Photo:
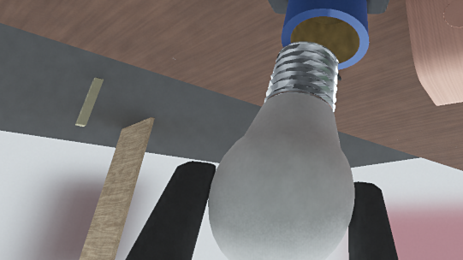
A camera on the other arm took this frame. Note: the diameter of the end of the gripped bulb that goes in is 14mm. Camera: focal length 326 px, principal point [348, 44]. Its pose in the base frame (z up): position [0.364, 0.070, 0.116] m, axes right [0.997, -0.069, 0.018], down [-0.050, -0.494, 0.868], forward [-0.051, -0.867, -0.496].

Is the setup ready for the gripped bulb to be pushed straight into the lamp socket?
Not yet. Swing the gripped bulb's rear end 2.6° right, pivoting on its leading end. Move the gripped bulb 3.4 mm right and 6.0 mm closer to the camera. Then push it straight in.

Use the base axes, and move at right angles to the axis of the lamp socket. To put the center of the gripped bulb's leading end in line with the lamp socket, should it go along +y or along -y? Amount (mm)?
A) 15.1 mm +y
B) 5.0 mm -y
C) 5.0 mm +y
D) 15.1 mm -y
C

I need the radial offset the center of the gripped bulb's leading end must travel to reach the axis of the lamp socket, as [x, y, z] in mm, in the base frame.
[4.5, 5.0, -1.3]

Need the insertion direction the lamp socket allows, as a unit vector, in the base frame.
[0.00, -0.26, -0.97]

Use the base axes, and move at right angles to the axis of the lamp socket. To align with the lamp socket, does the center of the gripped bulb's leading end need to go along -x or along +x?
+x

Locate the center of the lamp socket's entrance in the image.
[325, 42]

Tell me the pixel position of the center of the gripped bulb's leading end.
[307, 61]

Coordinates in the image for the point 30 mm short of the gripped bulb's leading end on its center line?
[282, 201]

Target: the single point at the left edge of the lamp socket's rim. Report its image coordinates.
[290, 39]

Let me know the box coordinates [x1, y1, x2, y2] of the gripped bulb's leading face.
[277, 39, 337, 80]

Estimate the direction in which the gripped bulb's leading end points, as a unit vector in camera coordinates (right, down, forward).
[0.04, -0.70, 0.71]

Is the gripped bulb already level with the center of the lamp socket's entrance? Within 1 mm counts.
Yes

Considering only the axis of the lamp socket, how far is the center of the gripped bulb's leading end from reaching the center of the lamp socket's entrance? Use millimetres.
0.4 mm

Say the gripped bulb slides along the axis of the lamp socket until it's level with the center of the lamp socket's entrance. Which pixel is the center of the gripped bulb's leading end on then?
[308, 60]

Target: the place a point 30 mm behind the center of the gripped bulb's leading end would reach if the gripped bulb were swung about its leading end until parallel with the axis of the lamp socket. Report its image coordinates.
[291, 203]

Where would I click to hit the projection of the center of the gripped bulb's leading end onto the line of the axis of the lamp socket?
[325, 44]
